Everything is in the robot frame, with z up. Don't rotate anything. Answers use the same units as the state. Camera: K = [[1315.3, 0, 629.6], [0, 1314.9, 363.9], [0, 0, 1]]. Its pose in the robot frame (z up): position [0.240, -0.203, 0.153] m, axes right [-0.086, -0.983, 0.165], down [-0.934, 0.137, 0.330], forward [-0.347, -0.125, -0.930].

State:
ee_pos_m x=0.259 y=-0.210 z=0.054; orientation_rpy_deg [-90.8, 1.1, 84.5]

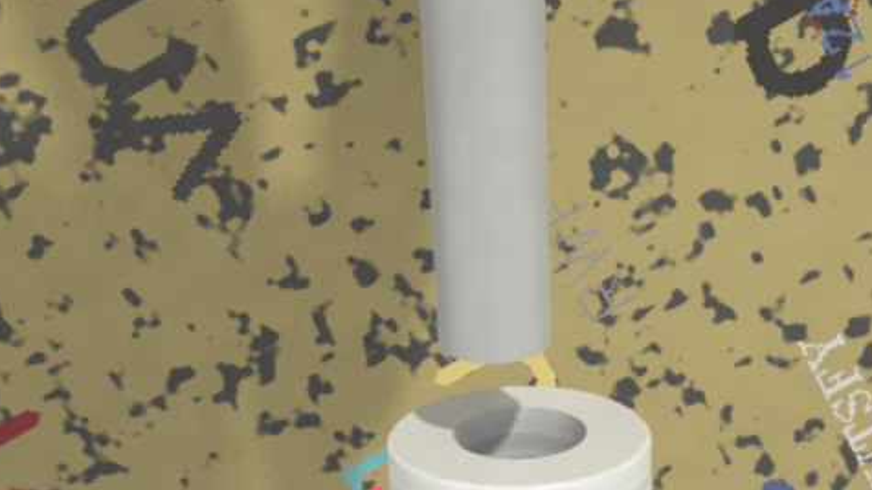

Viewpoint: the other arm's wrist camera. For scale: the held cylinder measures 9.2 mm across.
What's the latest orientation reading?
[-90.8, 1.1, 84.5]
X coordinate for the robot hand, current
0.259
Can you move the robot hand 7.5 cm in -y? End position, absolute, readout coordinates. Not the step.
x=0.259 y=-0.285 z=0.054
